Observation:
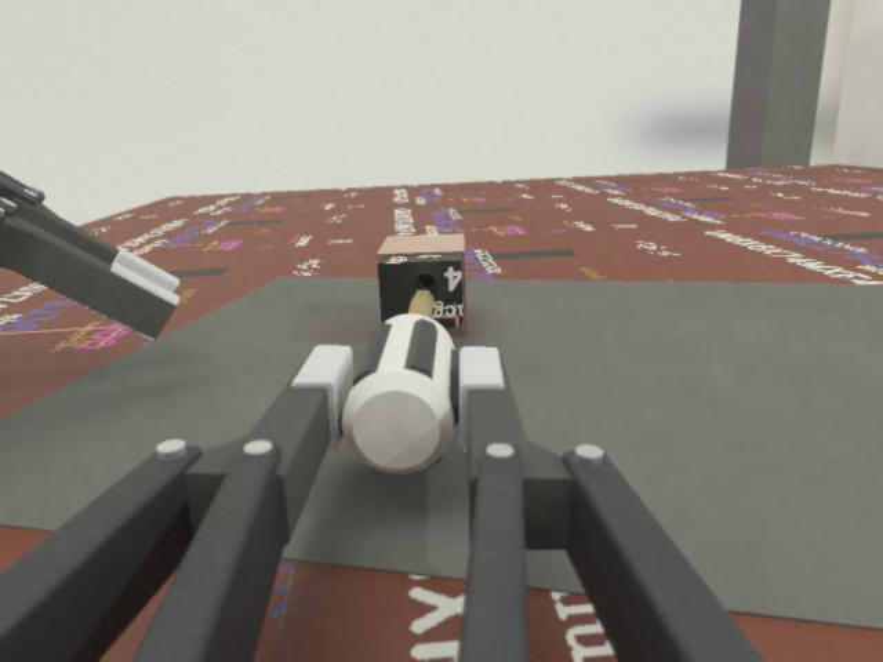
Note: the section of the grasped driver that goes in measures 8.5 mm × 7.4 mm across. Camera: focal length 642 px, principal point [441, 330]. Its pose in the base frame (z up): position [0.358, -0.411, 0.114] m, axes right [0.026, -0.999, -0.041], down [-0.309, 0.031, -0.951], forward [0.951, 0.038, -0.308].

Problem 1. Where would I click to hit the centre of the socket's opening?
[426, 283]
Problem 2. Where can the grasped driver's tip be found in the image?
[423, 299]
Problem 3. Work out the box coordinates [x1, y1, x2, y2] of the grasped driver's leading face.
[414, 291, 432, 307]
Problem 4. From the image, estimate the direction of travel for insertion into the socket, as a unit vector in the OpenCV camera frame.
[0.03, -0.31, 0.95]
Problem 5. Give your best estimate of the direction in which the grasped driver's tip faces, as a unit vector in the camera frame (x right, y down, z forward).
[0.03, -0.31, 0.95]
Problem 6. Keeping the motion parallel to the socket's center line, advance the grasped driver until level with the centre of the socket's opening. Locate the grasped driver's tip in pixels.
[424, 291]
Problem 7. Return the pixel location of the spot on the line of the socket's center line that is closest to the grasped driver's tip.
[424, 291]
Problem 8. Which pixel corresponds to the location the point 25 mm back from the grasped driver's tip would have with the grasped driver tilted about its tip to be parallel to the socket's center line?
[419, 317]
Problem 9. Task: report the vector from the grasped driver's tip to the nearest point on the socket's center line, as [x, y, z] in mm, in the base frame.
[0.0, -0.7, 3.2]
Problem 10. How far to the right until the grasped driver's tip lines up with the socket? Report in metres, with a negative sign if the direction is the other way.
0.0005
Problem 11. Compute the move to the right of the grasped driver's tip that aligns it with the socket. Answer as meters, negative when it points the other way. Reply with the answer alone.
0.0005
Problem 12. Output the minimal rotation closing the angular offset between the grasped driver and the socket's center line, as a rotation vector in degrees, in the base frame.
[0, 0, 0]
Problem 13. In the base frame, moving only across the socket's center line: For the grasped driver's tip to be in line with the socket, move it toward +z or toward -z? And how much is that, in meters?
0.0032 m +z
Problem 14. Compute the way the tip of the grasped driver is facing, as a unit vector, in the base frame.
[1.00, 0.00, 0.00]
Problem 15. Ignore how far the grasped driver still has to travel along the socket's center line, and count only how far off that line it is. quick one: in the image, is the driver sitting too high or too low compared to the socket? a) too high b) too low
b
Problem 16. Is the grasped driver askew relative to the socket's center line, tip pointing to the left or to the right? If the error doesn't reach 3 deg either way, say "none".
none
